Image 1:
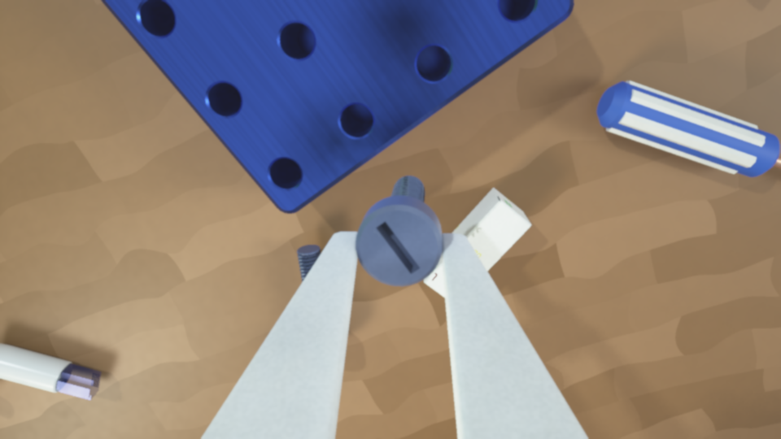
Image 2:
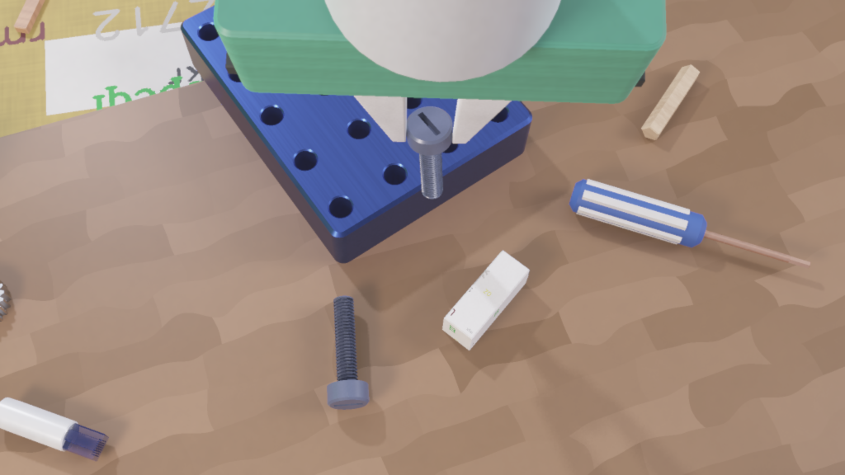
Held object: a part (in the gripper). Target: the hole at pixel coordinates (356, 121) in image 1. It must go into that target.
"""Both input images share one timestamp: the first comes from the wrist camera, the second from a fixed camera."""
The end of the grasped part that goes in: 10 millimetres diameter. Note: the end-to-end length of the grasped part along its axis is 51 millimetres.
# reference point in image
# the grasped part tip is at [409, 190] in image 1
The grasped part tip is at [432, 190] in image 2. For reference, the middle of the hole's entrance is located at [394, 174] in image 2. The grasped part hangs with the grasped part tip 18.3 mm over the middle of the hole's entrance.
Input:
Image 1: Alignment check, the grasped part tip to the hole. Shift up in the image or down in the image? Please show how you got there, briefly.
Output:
Tip at [409, 190], hole at [356, 121]
Gap along the axis ≈ 18.3 mm
Pushed straight in, it lands at [408, 174]
Its miss has a component of 53.4 px down in the image
Scale that way ≈ 2.91 px/mm
Offset = 53.4 / 2.91 = 18.4 mm
Answer: up
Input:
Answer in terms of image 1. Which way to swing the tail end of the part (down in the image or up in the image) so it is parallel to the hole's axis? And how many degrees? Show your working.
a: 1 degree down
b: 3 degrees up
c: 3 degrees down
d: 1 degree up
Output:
Tip at [409, 190]
50 mm back along its center line: [398, 245]
If it were straight, that would be at [411, 257]
The difference has a component of 11.2 px up in the image
At about 4.17 px/mm, that's 11.2 / 4.17 = 2.7 mm
Its tail end leans asin(2.7 / 50) = 3° that way, so its tip points down in the image
Answer: c
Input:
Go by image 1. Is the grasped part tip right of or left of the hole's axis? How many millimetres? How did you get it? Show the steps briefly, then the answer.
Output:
Tip at [409, 190], hole at [356, 121]
Gap along the axis ≈ 18.3 mm
Pushed straight in, it lands at [408, 174]
Its miss has a component of 51.7 px right
Scale that way ≈ 2.95 px/mm
Offset = 51.7 / 2.95 = 17.5 mm
Answer: 17.5 mm right
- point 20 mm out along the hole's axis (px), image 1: [350, 132]
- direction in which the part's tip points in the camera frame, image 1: [0.07, -0.30, 0.95]
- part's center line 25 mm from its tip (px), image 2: [430, 159]
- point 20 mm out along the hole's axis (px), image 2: [394, 152]
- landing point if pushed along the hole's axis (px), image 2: [430, 208]
